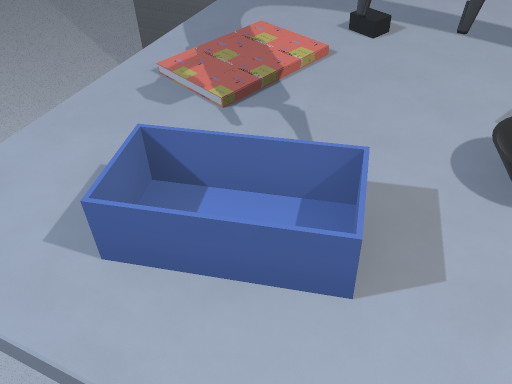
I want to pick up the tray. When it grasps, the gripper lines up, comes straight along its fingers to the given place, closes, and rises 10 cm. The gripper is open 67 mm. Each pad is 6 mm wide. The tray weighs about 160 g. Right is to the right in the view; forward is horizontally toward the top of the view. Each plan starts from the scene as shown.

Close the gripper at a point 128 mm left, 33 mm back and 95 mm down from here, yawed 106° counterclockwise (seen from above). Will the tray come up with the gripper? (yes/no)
yes

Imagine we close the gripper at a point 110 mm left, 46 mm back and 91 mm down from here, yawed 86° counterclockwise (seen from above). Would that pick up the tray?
Yes

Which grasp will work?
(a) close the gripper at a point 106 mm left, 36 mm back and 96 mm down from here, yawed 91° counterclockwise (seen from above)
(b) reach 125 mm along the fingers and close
(a)

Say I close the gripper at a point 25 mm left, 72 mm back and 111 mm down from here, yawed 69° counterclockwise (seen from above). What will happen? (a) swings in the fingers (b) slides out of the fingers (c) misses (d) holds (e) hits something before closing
a

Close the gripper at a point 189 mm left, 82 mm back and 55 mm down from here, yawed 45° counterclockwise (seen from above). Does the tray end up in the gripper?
No.

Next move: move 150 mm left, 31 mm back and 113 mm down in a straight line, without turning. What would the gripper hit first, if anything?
The tray

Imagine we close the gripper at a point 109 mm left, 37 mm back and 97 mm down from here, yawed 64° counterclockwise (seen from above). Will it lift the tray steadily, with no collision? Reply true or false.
false

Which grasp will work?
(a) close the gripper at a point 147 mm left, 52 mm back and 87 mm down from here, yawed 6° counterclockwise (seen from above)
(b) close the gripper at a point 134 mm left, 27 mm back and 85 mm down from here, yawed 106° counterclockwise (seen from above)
(b)
